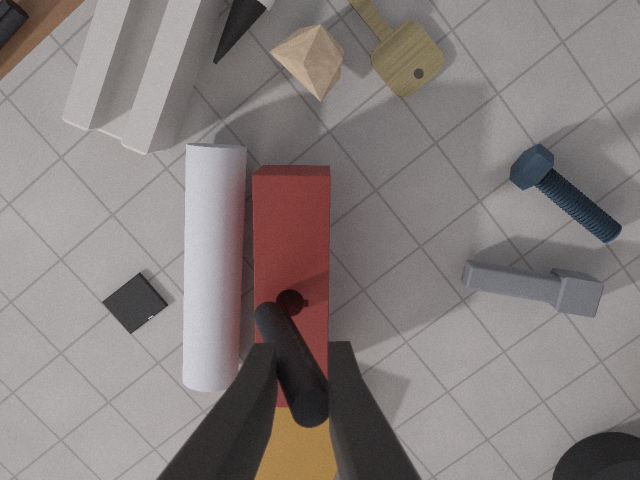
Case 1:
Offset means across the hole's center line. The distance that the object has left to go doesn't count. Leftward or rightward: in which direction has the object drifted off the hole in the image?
Leftward

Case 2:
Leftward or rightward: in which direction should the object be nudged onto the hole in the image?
Rightward

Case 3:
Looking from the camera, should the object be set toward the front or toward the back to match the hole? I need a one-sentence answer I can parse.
It should be set toward the front.

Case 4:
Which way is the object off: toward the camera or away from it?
Away from the camera, 4.5 mm.

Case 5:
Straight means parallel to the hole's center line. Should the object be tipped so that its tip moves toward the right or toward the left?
Its tip should move toward the right.

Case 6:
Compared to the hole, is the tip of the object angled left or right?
Left.

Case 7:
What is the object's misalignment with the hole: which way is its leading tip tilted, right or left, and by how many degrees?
Left, 14 degrees
